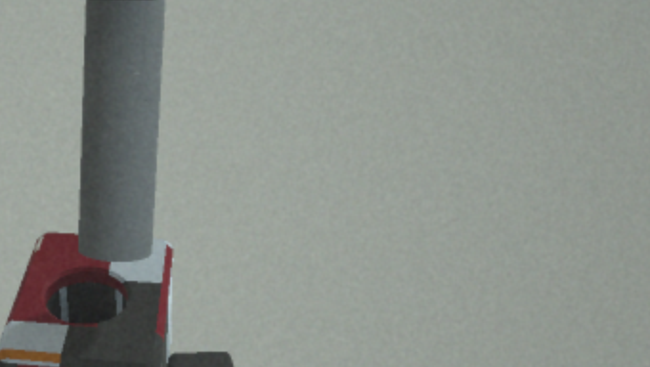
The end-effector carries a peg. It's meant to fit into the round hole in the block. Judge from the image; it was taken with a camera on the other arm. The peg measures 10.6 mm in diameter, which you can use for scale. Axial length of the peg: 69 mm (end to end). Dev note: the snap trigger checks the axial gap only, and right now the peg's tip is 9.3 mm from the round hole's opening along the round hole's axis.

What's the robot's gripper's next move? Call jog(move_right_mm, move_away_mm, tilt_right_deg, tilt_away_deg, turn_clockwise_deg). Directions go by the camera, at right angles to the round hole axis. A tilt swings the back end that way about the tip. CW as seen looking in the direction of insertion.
jog(-4.5, 2.0, -4, -19, 0)

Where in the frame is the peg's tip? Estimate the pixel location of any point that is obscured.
(114, 250)

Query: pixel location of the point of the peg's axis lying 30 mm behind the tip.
(123, 36)

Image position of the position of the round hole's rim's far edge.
(85, 268)

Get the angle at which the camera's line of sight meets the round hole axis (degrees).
51.0°

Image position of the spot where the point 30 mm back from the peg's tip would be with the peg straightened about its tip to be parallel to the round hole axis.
(109, 51)

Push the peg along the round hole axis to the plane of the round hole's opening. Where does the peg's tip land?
(116, 301)
